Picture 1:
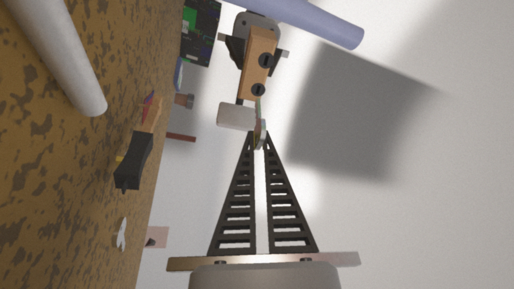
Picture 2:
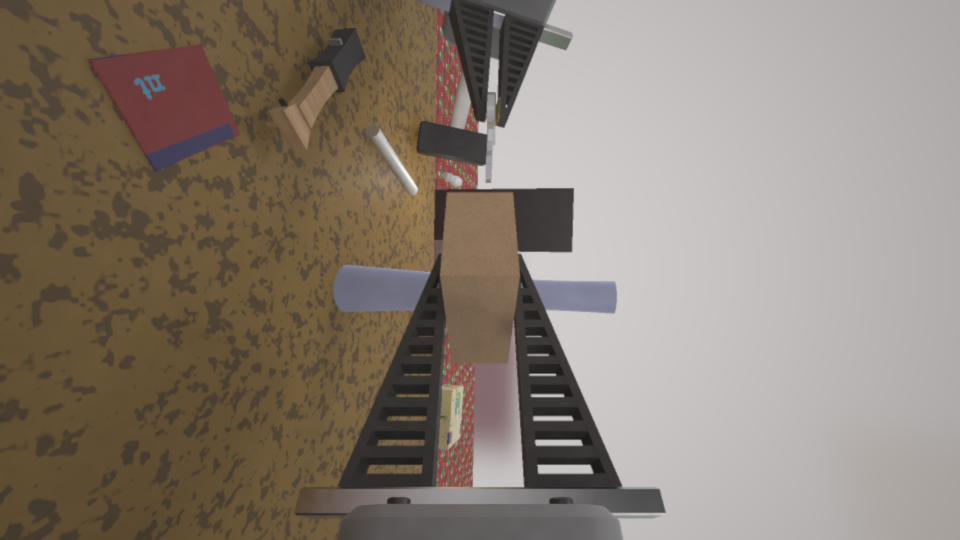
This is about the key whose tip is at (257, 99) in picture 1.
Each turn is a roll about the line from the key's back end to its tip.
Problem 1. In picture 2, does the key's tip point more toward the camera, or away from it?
Toward

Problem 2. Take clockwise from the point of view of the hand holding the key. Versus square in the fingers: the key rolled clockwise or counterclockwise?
Clockwise

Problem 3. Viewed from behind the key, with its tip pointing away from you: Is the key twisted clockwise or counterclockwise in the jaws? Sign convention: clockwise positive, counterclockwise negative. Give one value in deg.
19

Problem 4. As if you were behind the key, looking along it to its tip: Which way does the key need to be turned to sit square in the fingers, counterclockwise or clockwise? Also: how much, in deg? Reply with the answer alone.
Counterclockwise, 19 degrees

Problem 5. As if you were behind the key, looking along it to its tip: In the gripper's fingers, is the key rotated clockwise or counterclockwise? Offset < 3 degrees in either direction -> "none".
Clockwise
